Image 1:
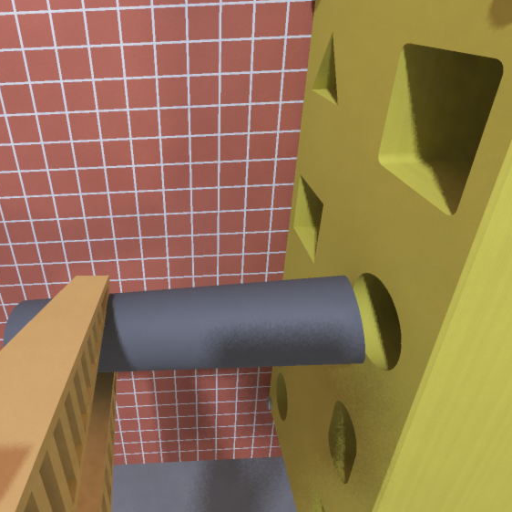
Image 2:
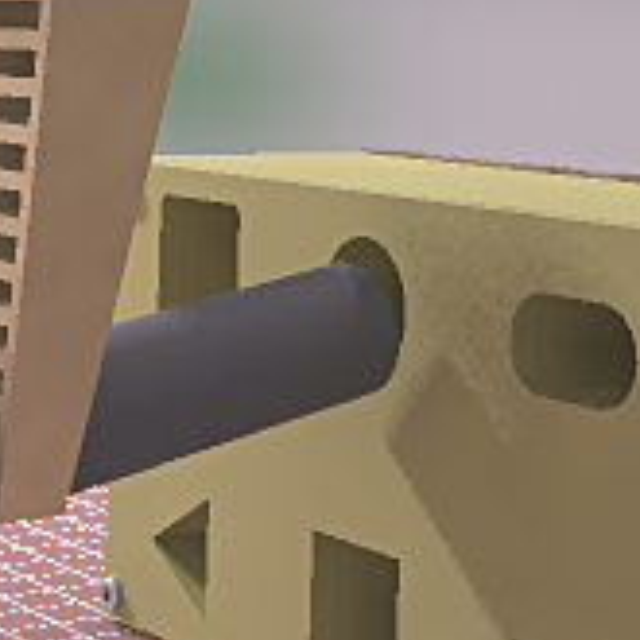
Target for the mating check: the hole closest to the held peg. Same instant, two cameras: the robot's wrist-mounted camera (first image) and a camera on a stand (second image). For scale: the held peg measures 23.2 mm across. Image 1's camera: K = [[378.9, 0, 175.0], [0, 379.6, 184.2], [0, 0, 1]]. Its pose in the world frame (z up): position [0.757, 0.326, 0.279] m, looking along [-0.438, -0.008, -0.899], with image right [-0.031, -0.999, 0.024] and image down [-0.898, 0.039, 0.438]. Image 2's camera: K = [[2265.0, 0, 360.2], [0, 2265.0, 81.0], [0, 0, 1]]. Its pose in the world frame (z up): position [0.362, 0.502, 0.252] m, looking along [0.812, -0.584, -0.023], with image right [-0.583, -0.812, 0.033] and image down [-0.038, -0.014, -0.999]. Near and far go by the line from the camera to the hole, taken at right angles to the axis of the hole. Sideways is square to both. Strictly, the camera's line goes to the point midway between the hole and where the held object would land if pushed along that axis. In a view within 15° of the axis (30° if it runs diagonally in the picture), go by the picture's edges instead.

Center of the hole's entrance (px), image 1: [373, 319]
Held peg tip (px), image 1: [352, 317]
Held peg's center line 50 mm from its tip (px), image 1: [178, 327]
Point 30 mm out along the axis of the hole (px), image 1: [263, 324]
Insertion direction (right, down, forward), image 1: [1.00, -0.04, 0.01]
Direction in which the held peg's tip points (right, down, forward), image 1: [0.97, -0.13, -0.20]
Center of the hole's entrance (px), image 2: [363, 308]
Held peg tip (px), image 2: [350, 329]
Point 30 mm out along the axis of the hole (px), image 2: [215, 316]
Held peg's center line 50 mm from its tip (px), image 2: [125, 398]
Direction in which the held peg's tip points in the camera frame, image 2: [0.69, -0.14, 0.71]
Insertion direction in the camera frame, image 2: [0.81, 0.01, 0.58]
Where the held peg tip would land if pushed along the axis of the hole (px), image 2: [369, 327]
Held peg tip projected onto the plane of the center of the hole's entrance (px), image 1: [366, 317]
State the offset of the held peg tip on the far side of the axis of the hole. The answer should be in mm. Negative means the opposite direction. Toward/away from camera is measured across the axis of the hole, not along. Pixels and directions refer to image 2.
-1.7
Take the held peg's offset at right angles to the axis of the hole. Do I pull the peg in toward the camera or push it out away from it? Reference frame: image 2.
Push it out away from the camera, 1.7 mm.
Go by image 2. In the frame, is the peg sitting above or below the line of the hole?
Below
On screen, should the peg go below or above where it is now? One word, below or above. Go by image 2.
above
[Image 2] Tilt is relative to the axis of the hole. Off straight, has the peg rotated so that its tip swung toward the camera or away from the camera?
Away from the camera
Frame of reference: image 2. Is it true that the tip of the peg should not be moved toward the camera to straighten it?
No
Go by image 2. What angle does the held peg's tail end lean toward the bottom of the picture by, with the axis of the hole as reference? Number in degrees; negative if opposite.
10
